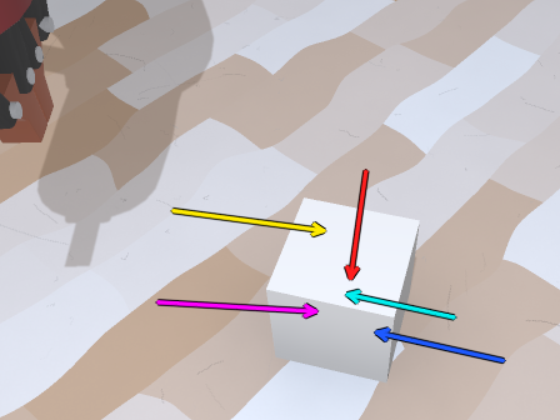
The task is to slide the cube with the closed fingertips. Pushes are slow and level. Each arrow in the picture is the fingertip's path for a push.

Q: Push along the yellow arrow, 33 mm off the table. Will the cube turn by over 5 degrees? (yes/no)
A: yes
